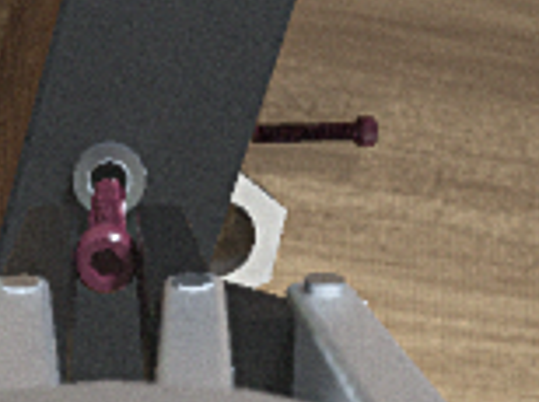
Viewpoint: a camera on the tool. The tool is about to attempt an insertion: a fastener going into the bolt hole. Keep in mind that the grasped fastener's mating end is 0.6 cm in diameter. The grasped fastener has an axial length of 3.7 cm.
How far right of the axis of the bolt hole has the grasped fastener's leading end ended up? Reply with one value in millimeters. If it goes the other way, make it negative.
0.0
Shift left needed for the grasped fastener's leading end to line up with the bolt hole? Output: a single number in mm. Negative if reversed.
0.0
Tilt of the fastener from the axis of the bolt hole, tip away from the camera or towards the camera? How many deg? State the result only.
0°
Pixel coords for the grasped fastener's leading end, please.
[108, 194]
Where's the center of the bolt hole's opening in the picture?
[109, 181]
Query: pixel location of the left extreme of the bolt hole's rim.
[89, 180]
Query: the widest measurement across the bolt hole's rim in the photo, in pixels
39 px
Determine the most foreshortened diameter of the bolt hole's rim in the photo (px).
37 px
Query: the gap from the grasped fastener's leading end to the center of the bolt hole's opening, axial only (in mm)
9.1 mm
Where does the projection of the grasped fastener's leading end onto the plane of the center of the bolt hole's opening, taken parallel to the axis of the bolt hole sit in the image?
[109, 181]
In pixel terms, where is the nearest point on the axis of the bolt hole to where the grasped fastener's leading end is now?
[109, 194]
